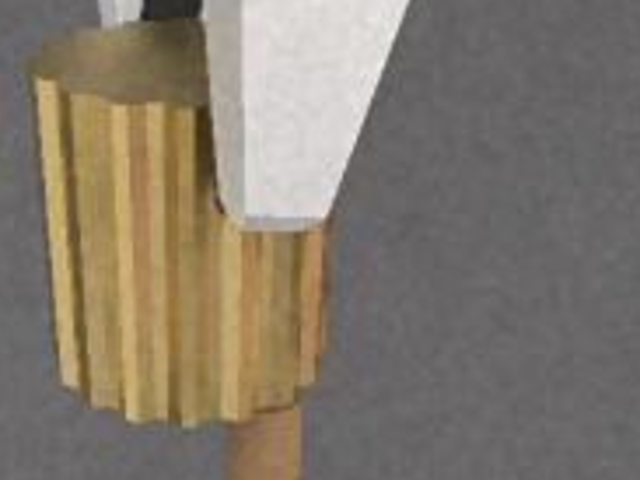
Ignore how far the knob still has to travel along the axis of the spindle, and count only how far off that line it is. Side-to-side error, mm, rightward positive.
-5.7 mm

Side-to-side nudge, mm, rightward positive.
5.7 mm

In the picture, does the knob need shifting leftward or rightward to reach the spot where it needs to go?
It needs shifting rightward.

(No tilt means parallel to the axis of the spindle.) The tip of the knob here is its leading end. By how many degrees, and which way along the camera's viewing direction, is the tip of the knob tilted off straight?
6° away from the camera

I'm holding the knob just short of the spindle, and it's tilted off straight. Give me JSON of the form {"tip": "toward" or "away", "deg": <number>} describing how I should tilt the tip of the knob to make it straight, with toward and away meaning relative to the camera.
{"tip": "toward", "deg": 6}

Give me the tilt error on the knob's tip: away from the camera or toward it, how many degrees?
Away from the camera, 6°

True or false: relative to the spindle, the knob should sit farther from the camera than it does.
True
